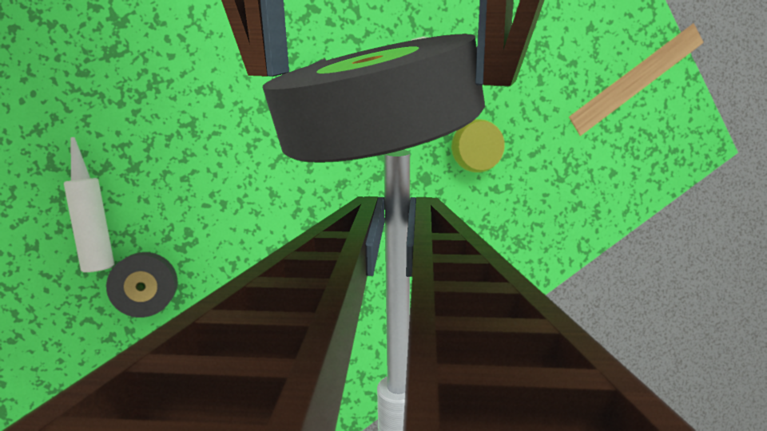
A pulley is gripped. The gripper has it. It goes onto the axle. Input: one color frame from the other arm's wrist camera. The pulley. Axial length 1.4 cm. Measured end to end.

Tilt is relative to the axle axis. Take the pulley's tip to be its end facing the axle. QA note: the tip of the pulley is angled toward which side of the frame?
Right

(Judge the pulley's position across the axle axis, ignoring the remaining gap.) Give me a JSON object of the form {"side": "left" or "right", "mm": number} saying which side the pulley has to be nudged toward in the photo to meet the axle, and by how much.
{"side": "right", "mm": 3}

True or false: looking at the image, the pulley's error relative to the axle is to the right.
False

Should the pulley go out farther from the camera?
Yes

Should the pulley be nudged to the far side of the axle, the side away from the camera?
Yes
